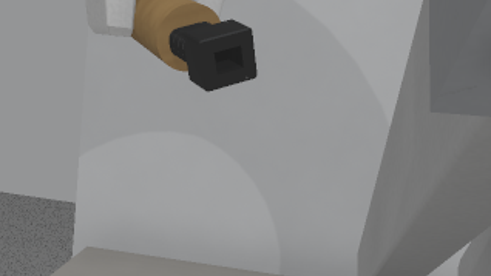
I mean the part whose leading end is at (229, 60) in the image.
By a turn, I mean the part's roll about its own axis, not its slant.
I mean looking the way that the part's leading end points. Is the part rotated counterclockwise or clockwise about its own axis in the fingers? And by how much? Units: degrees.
20 degrees clockwise

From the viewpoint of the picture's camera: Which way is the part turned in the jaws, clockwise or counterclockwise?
Counterclockwise

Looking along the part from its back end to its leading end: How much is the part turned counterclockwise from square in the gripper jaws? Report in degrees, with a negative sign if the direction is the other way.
-20

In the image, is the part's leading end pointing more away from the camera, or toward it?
Toward

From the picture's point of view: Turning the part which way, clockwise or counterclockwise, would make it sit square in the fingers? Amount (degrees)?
20 degrees clockwise
